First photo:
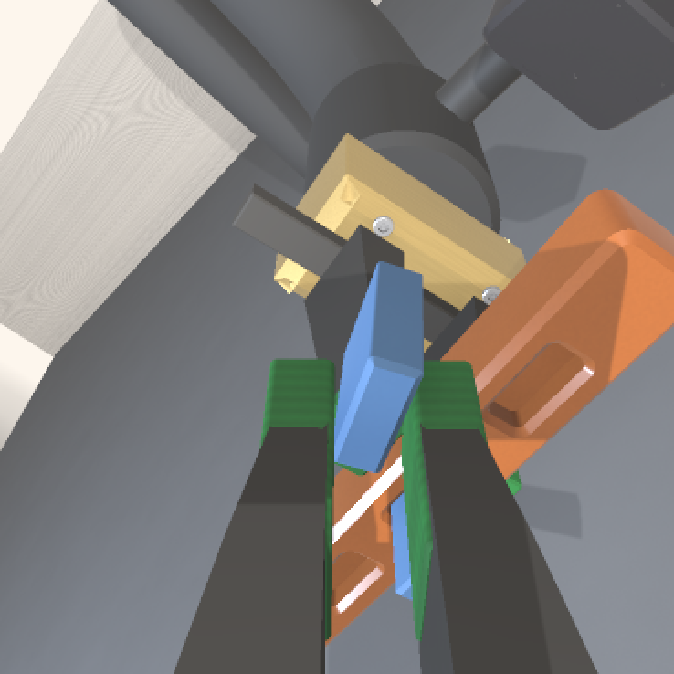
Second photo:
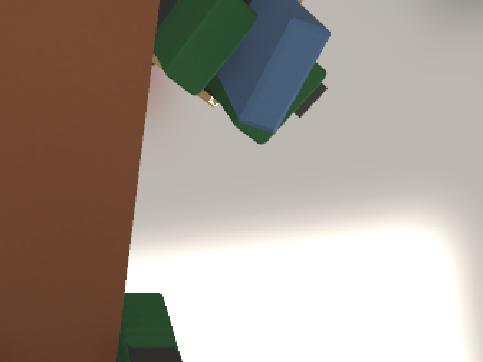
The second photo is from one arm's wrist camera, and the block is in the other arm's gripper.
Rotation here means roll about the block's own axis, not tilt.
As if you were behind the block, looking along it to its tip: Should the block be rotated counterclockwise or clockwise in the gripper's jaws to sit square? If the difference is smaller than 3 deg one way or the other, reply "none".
Counterclockwise
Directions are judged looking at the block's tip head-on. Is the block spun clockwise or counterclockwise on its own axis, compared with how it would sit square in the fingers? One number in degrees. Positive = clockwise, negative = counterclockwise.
-16
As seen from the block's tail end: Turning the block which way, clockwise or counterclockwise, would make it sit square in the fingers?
Counterclockwise
